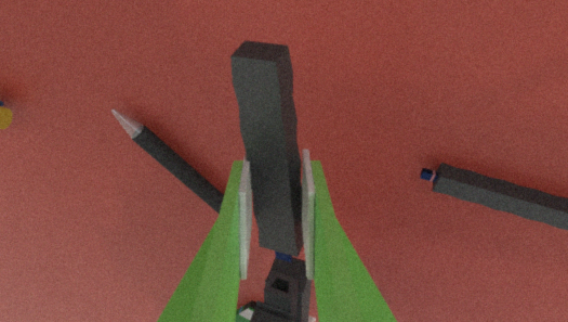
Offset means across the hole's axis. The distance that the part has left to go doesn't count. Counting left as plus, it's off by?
-1 mm
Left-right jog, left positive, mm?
1 mm
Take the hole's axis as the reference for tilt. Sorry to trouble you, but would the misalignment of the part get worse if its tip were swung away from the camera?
No
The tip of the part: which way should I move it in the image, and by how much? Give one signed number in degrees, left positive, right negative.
5°
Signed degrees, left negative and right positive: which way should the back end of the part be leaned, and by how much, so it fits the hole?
+5°
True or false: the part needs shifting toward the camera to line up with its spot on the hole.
False
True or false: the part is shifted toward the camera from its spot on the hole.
True
